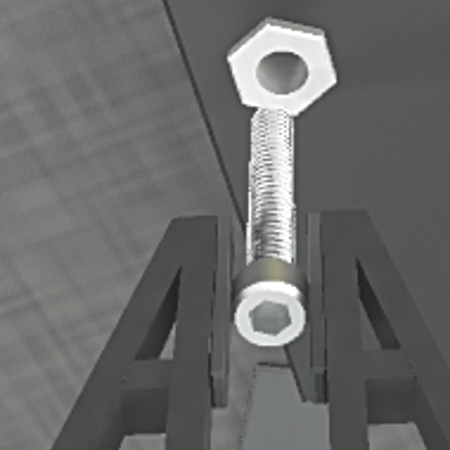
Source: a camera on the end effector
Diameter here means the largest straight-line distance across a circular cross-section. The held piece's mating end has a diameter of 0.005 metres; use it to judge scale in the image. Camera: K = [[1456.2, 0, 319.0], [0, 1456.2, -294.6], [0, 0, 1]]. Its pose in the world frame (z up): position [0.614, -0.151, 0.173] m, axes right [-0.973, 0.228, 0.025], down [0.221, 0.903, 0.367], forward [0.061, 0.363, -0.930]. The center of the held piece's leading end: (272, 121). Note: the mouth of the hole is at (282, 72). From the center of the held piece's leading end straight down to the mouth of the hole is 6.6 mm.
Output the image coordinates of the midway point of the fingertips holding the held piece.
(270, 230)

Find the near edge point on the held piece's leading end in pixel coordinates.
(272, 103)

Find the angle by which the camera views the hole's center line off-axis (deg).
36 degrees

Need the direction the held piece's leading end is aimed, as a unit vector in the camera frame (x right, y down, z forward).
[-0.02, -0.32, 0.95]

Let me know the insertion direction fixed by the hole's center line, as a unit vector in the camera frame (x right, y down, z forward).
[-0.02, -0.37, 0.93]

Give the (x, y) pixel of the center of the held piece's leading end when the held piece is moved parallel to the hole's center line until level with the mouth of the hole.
(272, 87)

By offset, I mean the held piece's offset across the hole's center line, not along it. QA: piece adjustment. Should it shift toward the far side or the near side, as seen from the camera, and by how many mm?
Near side, 2.1 mm

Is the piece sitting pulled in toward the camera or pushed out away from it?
Pushed out away from the camera, 2.1 mm.

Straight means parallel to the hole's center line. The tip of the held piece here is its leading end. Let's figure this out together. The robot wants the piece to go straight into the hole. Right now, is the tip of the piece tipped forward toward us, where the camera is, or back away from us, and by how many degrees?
Back away from us, 3 degrees.

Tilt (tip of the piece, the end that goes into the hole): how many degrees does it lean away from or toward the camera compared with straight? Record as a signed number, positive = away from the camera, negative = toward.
3°

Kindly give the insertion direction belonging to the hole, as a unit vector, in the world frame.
[0.00, 0.00, -1.00]

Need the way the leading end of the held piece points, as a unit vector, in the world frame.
[0.01, 0.05, -1.00]
